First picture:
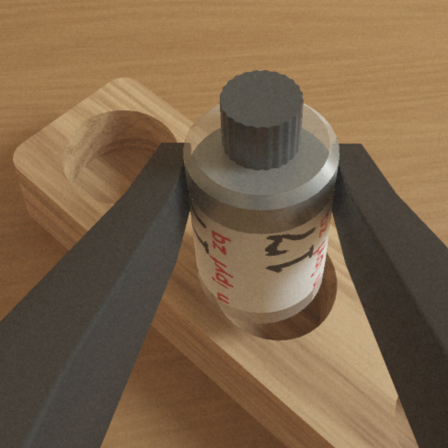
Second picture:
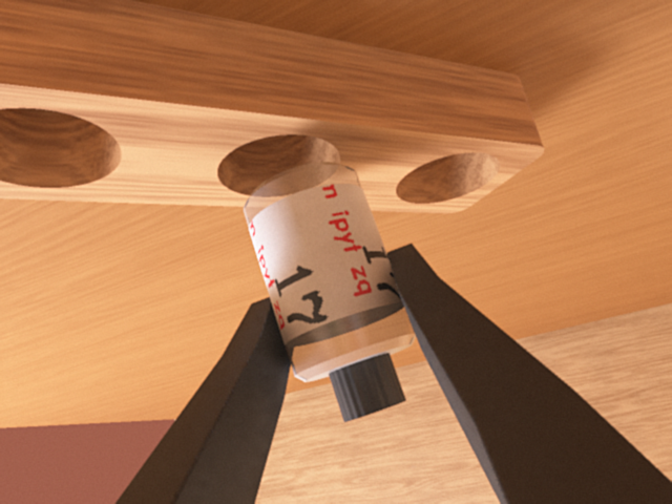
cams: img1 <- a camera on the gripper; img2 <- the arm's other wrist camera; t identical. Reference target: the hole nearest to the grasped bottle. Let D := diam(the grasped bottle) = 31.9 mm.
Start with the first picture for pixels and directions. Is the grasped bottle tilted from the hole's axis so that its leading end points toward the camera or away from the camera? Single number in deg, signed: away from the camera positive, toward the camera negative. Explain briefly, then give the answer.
Leading end at [260, 269]
50 mm back along its center line: [261, 136]
If it were straight, that would be at [294, 157]
The difference has a component of 11.3 px away from the camera
At about 3.99 px/mm, that's 11.3 / 3.99 = 2.8 mm
Its tail end leans asin(2.8 / 50) = 3° that way, so its leading end points toward the camera
Answer: -3
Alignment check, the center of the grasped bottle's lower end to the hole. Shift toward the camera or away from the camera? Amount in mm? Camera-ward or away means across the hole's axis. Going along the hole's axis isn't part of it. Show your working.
The first picture: leading end at [260, 269], hole at [274, 277]
The second picture: leading end at [299, 188], hole at [279, 168]
Let g be the gap along the axis, d the offset away from the first picture's camera, and s the offset to the right in the first picture
s ≈ -4.2 mm
In the first picture it looks 0.6 mm out along the axis: 0.45 g + 0.89 d + 0.02 s = 0.6
In the second picture it looks 5.9 mm out along the axis: 0.88 g + 0.48 d - 0.02 s = 5.9
Solving: g = 8.5 mm, d = -3.6 mm
Answer: away, 3.6 mm
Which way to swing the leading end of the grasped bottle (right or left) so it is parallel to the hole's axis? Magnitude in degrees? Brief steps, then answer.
Leading end at [260, 269]
50 mm back along its center line: [261, 136]
If it were straight, that would be at [294, 157]
The difference has a component of 38.5 px left
At about 5.02 px/mm, that's 38.5 / 5.02 = 7.7 mm
Its tail end leans asin(7.7 / 50) = 9° that way, so its leading end points right
Answer: left, 9 degrees
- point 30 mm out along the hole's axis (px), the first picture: [293, 221]
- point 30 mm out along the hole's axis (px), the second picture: [295, 269]
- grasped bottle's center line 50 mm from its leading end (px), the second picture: [360, 368]
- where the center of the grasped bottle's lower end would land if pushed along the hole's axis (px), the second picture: [294, 160]
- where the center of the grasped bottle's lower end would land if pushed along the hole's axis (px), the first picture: [256, 283]
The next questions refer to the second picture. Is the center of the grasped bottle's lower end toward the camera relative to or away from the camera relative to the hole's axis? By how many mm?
toward, 3.2 mm
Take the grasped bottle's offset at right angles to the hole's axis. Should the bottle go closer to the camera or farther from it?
Farther
